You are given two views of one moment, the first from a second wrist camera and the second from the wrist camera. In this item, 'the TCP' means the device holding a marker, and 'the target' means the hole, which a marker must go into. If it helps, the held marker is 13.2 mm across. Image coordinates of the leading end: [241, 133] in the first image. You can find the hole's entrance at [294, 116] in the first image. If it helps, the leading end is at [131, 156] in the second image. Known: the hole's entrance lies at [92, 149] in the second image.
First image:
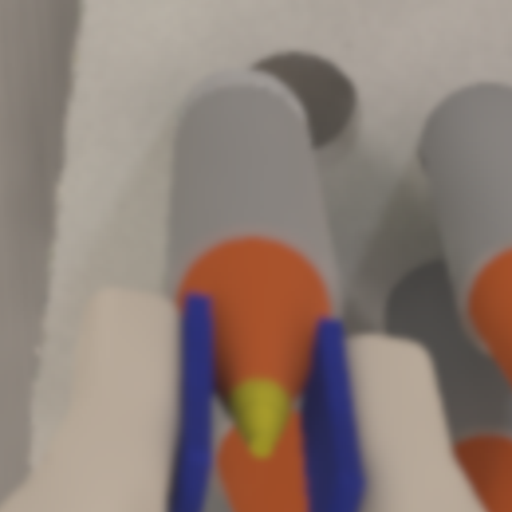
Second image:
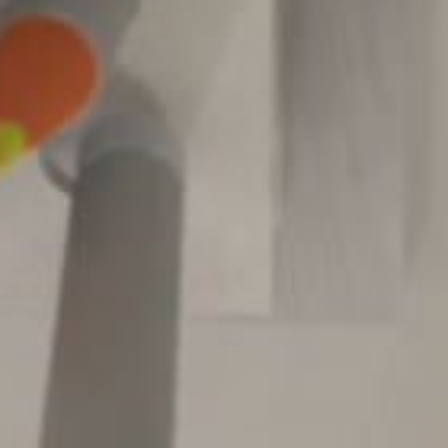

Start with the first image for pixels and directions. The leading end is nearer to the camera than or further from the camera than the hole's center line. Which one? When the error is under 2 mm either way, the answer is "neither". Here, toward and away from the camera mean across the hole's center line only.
neither

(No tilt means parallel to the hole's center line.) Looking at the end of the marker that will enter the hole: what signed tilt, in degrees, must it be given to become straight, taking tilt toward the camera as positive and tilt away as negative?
12°

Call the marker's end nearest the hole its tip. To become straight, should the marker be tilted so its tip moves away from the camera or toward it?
It should be tilted so its tip moves toward the camera.

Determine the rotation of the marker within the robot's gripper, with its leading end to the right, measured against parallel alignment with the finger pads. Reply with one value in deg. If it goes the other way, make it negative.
1
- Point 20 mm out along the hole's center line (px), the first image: [304, 200]
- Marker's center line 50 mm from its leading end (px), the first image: [249, 259]
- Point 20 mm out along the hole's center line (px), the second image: [70, 206]
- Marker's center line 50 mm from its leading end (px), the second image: [109, 412]
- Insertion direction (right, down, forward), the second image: [0.10, -0.46, 0.88]
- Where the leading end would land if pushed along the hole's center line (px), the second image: [135, 143]
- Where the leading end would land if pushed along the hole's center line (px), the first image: [239, 114]

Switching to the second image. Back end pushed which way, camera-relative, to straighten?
Toward the camera.

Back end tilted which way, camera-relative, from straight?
Away from the camera.

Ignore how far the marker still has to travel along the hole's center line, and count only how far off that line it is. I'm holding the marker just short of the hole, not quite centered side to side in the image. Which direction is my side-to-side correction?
Leftward.

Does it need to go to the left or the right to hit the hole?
left
